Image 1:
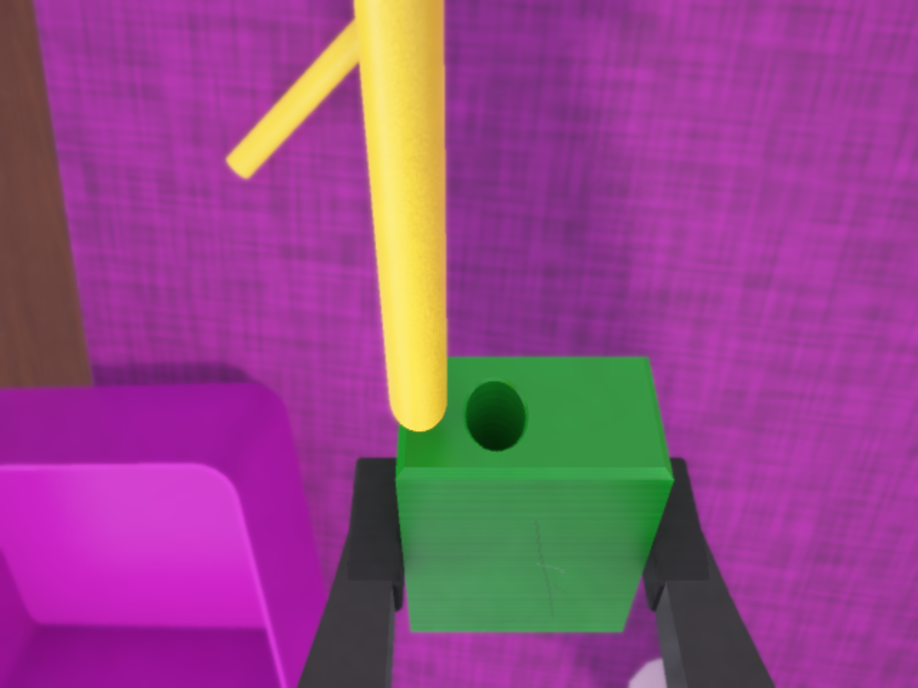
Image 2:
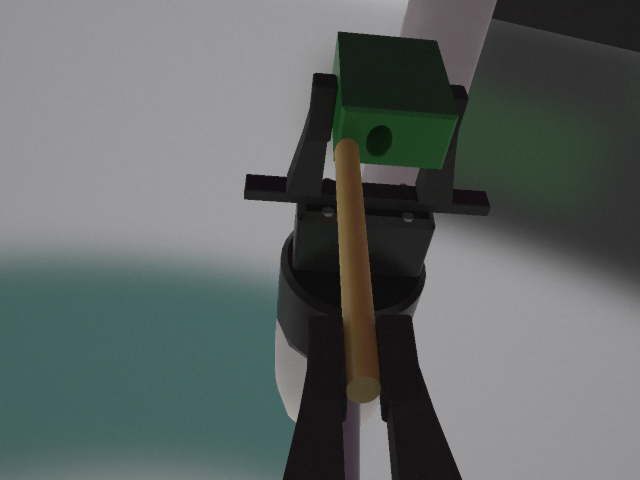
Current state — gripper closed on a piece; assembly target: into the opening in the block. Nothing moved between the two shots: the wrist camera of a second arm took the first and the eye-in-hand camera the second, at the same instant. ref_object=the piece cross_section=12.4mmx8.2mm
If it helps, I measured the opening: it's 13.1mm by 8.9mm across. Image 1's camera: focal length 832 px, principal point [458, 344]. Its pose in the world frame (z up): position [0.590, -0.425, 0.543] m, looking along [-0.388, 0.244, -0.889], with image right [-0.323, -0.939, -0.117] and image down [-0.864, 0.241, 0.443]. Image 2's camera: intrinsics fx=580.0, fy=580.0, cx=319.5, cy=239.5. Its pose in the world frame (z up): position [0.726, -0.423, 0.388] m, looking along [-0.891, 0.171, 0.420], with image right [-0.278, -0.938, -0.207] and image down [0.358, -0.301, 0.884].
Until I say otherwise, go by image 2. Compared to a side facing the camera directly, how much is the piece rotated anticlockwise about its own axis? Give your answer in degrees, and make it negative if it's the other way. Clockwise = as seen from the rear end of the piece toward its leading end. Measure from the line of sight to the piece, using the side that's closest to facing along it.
-5

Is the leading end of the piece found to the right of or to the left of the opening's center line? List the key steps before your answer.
Leading end at [346, 153], opening at [379, 141]
Gap along the axis ≈ 5.7 mm
Pushed straight in, it lands at [346, 142]
Its miss has a component of 33.0 px to the left
Scale that way ≈ 2.94 px/mm
Offset = 33.0 / 2.94 = 11.2 mm
Final answer: left

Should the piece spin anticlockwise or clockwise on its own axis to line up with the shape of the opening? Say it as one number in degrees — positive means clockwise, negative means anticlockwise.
6

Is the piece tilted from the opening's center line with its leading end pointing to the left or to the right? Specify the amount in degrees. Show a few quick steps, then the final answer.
Leading end at [346, 153]
50 mm back along its center line: [354, 266]
If it were straight, that would be at [353, 266]
The difference has a component of 0.9 px to the right
At about 3.63 px/mm, that's 0.9 / 3.63 = 0.2 mm
Its rear end leans asin(0.2 / 50) = 0° that way
Final answer: 0 degrees

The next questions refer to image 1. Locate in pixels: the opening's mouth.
[495, 412]

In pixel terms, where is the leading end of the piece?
[418, 396]

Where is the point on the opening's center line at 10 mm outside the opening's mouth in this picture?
[497, 368]

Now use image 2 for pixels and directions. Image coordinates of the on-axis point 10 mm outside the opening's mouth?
[381, 160]

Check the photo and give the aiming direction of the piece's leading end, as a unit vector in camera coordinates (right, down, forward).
[-0.01, -0.73, 0.69]

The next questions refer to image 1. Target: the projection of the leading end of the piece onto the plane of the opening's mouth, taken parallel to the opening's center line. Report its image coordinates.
[419, 420]
